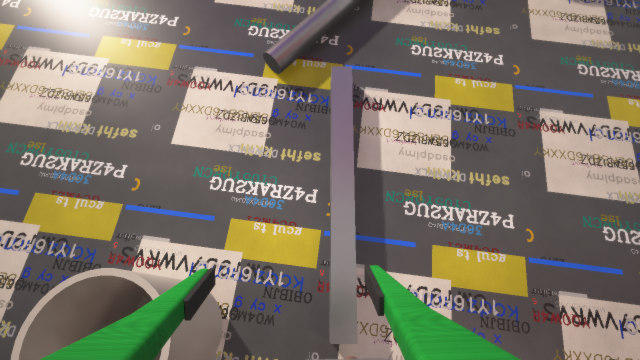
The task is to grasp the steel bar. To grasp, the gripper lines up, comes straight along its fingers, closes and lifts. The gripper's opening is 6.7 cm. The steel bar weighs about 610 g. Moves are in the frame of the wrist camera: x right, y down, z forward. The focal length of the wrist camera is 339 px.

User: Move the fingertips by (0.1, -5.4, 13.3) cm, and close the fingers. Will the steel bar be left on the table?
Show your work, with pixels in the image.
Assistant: Open fingertips: (265, 167) and (344, 166)
Their height above the table: 0.3 cm
Way in: a finger hits the steel bar at (349, 172).
Answer: Yes

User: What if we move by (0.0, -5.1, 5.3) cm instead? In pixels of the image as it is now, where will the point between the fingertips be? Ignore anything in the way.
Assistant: (297, 165)
